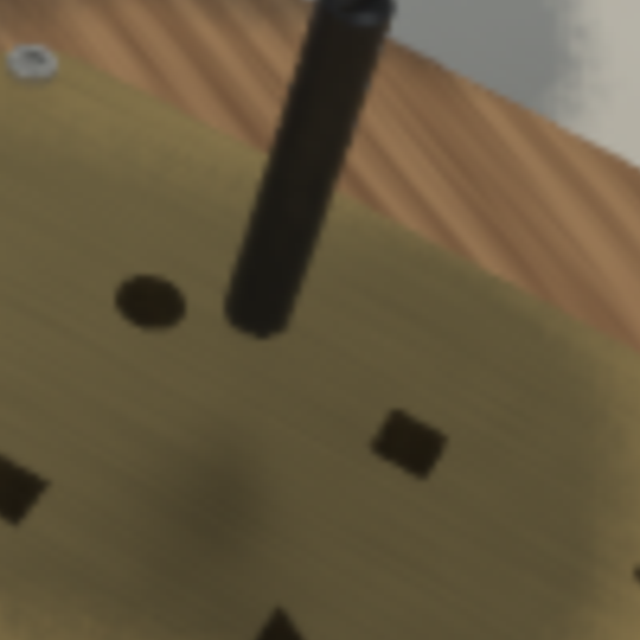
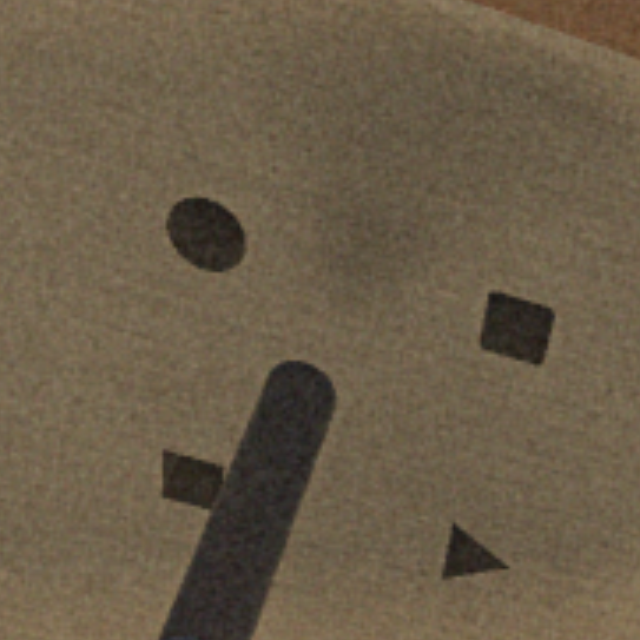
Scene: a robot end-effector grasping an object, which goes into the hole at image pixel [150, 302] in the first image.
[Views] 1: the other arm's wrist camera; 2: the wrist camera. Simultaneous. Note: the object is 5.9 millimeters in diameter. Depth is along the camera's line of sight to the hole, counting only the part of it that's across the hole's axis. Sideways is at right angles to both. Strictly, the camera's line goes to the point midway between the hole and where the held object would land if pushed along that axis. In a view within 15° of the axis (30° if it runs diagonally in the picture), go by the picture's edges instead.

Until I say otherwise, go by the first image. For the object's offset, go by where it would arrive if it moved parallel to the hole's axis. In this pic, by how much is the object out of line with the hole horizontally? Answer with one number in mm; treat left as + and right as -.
-9.0 mm
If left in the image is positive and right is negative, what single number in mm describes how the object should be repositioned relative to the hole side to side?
+9.0 mm
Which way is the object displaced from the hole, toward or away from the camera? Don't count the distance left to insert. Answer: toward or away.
toward
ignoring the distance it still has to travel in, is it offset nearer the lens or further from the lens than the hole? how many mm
nearer the lens, 7.4 mm
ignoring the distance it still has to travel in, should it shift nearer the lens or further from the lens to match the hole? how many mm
further from the lens, 7.4 mm
